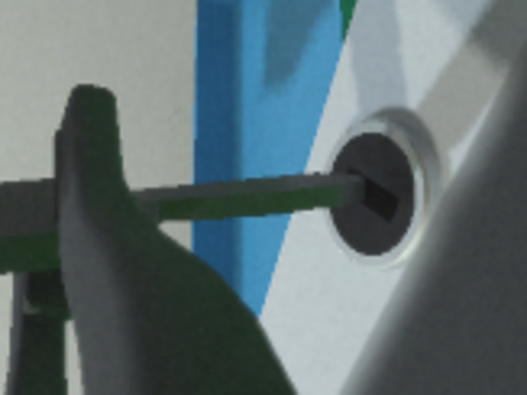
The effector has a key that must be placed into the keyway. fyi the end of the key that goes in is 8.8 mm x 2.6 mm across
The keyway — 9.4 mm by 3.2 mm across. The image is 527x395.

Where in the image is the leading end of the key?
(358, 187)
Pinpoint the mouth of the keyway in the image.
(369, 193)
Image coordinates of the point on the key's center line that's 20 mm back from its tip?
(203, 202)
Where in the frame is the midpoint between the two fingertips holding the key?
(62, 181)
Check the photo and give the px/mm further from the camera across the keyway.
6.0
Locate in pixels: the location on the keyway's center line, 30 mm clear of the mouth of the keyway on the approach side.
(155, 191)
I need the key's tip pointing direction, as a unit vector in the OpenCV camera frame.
[0.95, -0.07, 0.30]
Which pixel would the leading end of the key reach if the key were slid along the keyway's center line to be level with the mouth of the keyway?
(380, 187)
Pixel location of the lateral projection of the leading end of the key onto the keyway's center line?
(348, 193)
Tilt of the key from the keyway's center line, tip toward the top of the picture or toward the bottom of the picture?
Up
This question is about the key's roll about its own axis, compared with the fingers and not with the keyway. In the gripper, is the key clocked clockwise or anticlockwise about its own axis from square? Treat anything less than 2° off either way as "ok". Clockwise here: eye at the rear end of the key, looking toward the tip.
Anticlockwise
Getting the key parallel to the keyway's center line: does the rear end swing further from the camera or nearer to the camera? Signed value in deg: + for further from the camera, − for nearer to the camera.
-8.4
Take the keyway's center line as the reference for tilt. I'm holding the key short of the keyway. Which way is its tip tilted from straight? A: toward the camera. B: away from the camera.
A
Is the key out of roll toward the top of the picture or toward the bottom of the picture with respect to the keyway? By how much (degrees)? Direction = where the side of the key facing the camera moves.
15.4° up
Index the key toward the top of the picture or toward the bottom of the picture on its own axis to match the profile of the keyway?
Down
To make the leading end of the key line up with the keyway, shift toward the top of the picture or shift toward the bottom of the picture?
Down
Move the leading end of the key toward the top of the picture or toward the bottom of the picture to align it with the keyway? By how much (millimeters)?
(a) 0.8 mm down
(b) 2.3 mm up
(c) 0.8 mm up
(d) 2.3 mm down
a
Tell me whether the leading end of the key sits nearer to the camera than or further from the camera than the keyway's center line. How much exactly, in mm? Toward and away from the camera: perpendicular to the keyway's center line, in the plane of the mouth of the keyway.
1.8 mm nearer
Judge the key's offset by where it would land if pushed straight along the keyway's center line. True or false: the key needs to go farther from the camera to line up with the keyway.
True
